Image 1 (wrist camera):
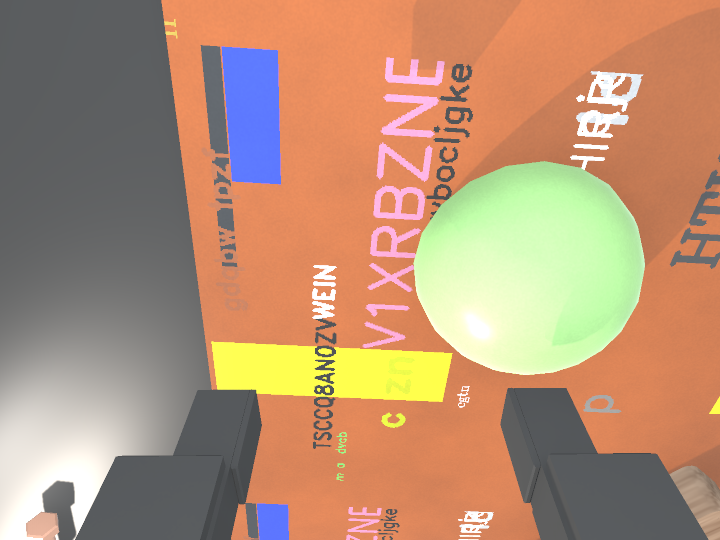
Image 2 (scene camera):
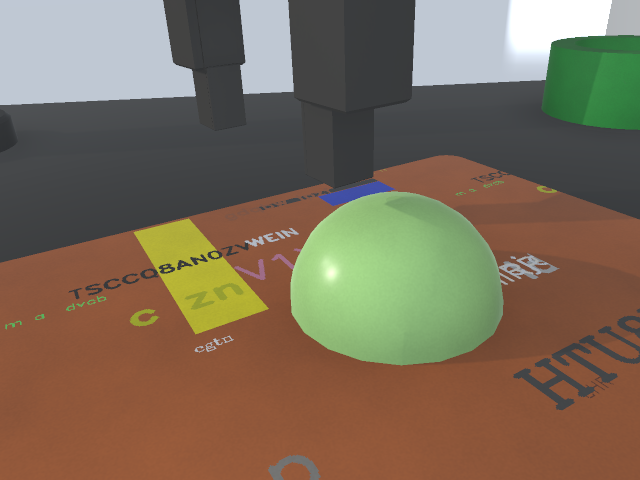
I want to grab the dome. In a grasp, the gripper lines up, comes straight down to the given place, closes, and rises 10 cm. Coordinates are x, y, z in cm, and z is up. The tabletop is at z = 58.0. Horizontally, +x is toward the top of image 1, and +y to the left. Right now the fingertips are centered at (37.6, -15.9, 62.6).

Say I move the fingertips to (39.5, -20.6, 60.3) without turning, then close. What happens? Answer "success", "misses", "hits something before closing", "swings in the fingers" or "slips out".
slips out

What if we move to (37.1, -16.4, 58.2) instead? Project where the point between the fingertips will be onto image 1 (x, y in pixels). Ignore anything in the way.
(390, 321)

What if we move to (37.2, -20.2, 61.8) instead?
(525, 394)

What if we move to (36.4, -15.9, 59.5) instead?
(377, 362)
